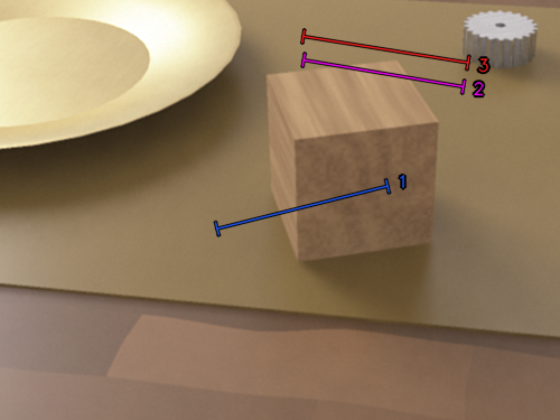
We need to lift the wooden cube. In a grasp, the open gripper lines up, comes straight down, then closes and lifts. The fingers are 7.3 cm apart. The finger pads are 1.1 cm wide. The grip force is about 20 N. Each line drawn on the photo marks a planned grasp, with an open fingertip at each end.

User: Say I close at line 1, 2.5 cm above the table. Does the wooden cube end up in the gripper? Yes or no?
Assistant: No
